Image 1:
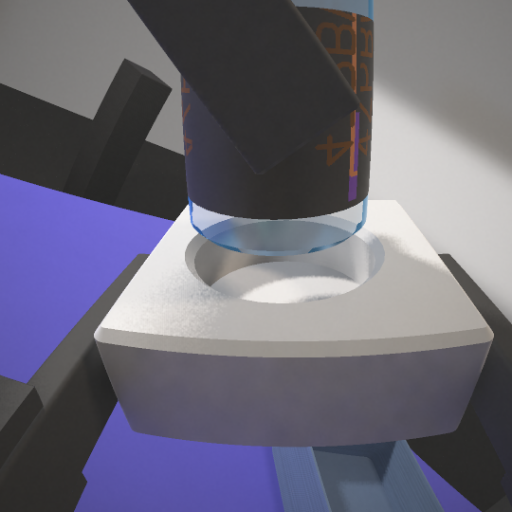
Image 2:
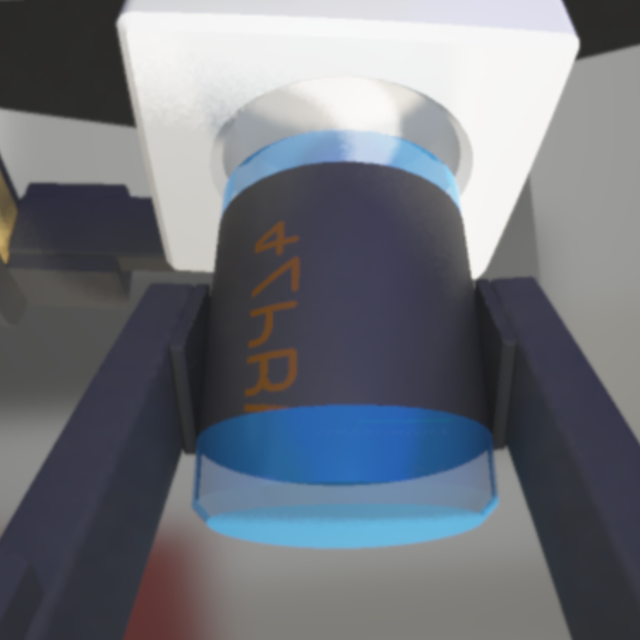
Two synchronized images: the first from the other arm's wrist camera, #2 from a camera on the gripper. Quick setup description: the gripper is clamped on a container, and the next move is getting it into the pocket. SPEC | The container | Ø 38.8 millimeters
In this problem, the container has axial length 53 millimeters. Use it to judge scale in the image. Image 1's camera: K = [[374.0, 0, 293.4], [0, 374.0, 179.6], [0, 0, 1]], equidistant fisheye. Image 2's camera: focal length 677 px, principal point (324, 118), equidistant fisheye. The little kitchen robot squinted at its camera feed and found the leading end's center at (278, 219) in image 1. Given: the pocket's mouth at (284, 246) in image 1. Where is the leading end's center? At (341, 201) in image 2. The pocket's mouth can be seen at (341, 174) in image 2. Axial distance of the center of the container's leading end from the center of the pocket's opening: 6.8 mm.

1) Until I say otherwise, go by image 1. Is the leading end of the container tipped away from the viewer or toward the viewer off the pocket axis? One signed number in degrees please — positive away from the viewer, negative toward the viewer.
0.0
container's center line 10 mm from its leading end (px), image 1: (277, 176)
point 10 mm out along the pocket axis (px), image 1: (284, 205)
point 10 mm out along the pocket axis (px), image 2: (342, 221)
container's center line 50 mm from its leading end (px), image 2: (345, 509)
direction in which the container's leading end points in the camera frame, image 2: [0.00, -0.72, 0.70]
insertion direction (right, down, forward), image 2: [0.00, -0.72, 0.70]
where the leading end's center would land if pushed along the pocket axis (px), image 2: (340, 169)
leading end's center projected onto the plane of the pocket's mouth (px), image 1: (279, 247)
